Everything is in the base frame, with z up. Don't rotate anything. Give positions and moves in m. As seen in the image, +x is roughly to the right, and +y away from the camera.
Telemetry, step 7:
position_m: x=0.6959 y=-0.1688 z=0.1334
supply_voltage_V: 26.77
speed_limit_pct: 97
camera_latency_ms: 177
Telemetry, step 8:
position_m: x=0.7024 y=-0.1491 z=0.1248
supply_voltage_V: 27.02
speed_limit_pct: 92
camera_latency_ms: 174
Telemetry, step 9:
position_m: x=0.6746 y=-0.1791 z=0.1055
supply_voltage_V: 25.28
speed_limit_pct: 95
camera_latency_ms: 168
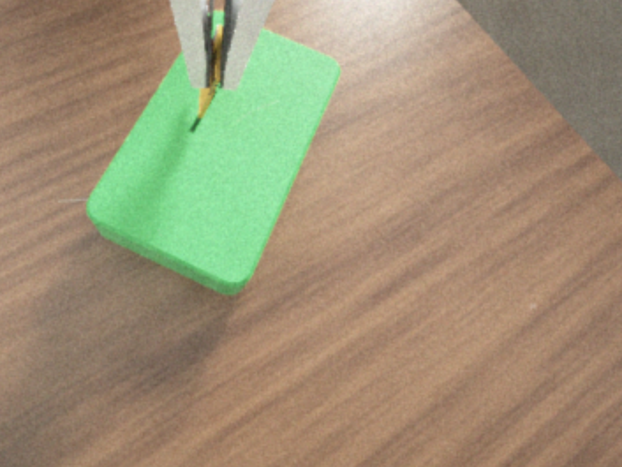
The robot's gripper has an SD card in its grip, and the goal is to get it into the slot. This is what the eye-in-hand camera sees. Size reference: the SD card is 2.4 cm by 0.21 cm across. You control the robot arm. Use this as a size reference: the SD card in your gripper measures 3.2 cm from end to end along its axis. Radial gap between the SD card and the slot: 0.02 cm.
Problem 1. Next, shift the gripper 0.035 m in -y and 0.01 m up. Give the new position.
x=0.6746 y=-0.2141 z=0.1155

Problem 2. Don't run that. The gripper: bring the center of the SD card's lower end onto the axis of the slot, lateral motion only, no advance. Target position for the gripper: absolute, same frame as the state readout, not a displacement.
x=0.6751 y=-0.1837 z=0.1055
